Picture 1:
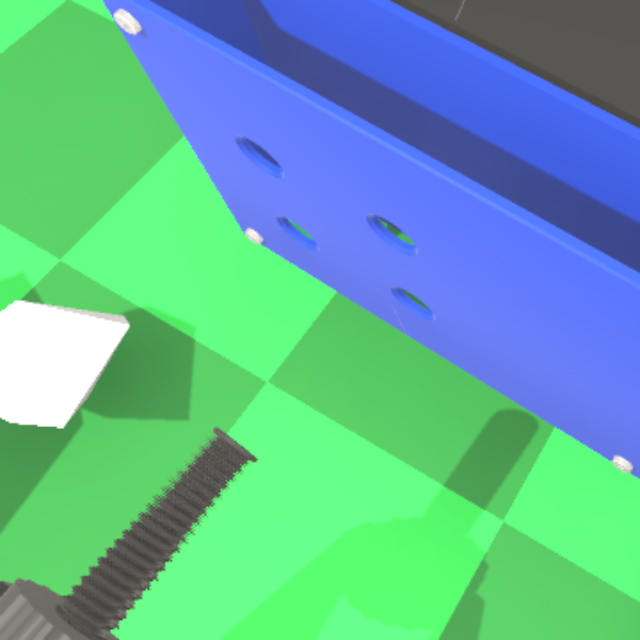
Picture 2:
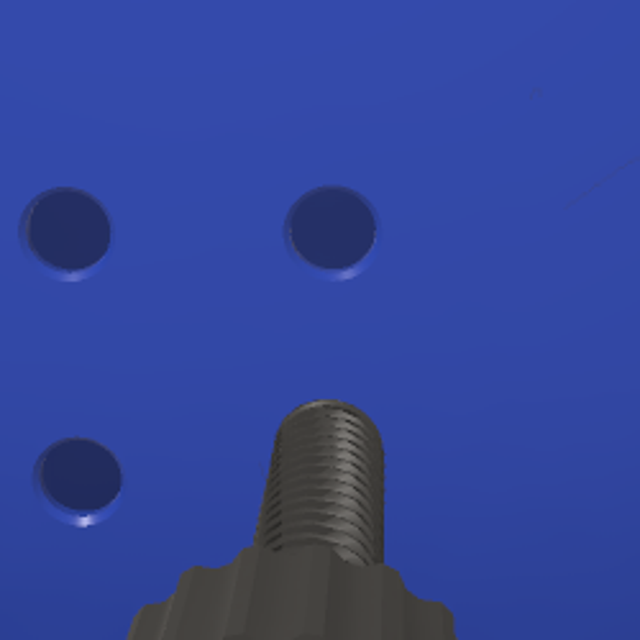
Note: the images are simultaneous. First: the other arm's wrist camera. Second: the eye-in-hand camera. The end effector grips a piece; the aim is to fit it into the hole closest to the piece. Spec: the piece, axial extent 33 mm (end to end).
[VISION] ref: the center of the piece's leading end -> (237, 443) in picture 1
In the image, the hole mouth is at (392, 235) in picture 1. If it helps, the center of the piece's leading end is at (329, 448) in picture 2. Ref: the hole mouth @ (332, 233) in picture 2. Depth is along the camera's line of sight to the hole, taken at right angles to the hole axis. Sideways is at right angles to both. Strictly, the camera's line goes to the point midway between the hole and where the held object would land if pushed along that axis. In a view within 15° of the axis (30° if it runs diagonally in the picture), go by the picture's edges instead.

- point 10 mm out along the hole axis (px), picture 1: (350, 285)
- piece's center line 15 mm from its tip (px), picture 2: (315, 581)
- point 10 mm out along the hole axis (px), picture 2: (330, 268)
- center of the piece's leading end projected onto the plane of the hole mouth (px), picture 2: (337, 269)
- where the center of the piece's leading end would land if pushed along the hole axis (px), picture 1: (397, 247)
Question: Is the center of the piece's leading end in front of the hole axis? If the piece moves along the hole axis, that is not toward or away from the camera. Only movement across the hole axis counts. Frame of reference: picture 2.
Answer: no
